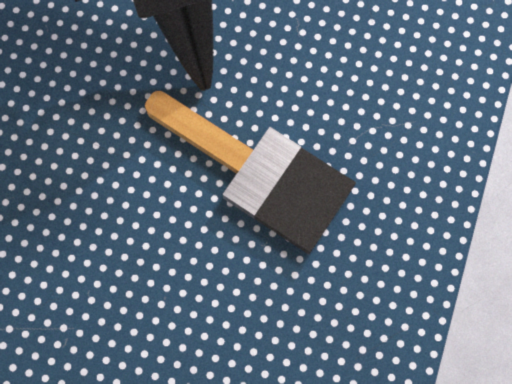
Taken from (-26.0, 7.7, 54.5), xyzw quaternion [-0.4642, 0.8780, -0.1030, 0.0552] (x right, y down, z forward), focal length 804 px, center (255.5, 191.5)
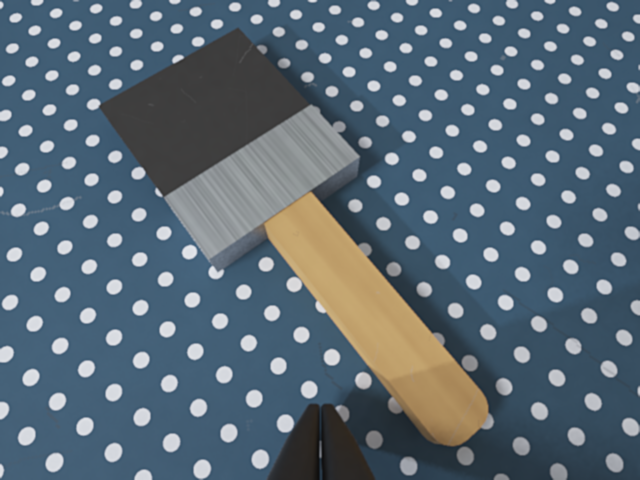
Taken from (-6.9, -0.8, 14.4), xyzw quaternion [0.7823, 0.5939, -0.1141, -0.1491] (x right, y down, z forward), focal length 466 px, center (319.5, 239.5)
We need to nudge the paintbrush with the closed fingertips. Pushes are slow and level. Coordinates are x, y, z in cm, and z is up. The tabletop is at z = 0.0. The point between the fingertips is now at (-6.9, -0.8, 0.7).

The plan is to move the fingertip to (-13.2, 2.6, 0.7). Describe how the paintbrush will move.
It slides, and turns counterclockwise by about 30° (seen from above).
